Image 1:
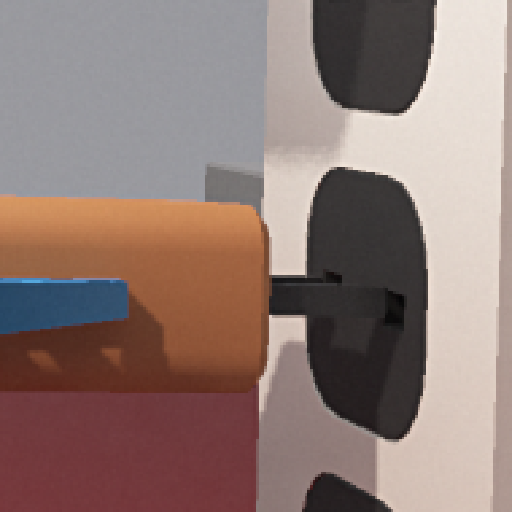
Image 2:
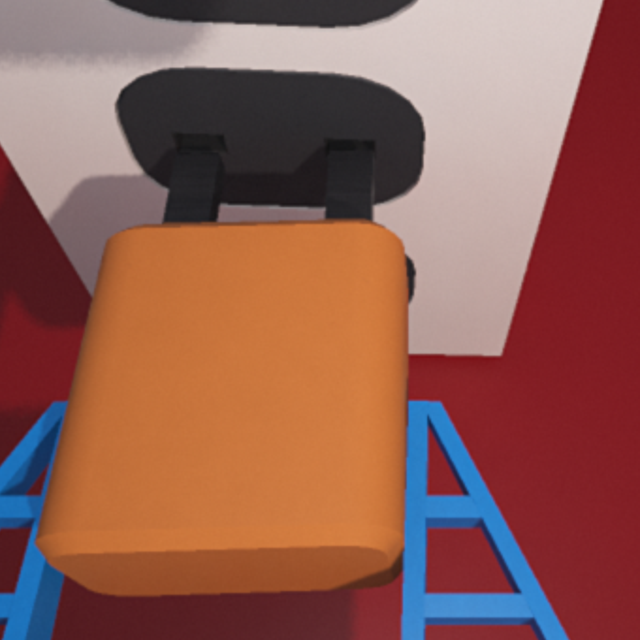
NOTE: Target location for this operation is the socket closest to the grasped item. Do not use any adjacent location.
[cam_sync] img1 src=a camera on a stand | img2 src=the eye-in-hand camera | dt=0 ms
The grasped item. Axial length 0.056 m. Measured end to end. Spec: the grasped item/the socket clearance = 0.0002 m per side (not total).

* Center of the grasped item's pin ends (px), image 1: [346, 295]
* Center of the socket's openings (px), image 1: [361, 300]
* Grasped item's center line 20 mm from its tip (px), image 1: [206, 293]
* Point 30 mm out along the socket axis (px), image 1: [148, 303]
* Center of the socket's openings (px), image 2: [275, 146]
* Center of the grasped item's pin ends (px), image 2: [276, 157]
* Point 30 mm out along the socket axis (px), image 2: [249, 336]
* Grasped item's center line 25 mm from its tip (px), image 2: [259, 313]
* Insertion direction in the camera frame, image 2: [0.00, -0.82, 0.58]
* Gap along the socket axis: 2 mm
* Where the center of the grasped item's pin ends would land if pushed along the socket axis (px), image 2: [278, 143]
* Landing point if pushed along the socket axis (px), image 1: [363, 295]

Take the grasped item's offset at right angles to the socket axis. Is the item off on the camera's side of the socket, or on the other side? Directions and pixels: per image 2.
the camera's side

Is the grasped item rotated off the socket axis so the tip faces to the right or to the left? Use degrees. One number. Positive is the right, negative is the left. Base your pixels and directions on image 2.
-1

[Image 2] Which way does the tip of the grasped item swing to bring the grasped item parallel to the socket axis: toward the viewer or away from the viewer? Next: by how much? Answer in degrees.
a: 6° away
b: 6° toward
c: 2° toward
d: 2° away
c

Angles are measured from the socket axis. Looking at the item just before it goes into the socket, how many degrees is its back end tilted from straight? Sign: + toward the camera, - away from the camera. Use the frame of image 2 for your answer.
+2°

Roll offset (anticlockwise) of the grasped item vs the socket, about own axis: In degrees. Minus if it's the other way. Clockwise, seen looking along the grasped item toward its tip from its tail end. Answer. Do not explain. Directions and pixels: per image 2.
4

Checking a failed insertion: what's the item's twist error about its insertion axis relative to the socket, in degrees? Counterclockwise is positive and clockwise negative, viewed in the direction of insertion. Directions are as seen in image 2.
4°

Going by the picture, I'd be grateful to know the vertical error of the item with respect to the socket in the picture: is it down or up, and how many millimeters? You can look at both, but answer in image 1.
Up, 1 mm

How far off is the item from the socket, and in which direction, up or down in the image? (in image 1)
1 mm up

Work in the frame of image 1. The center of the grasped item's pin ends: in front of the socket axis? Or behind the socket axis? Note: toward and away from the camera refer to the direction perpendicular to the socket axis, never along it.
In front

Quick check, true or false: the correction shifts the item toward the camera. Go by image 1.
False

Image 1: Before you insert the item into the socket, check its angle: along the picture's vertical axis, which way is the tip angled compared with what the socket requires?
Down

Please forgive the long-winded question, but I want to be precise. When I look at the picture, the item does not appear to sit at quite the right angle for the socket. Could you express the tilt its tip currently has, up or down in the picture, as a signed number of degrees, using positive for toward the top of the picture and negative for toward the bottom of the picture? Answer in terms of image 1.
-2°
